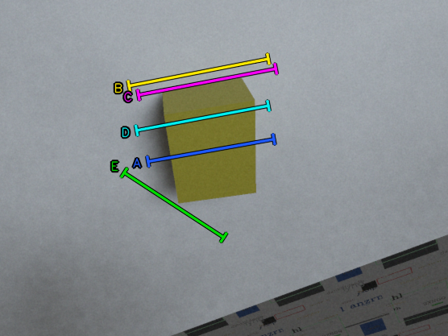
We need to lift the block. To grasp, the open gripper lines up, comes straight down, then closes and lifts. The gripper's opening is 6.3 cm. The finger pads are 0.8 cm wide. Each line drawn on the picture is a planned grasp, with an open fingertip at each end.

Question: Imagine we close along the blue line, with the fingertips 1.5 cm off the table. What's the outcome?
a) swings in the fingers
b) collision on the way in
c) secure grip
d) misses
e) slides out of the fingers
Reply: c
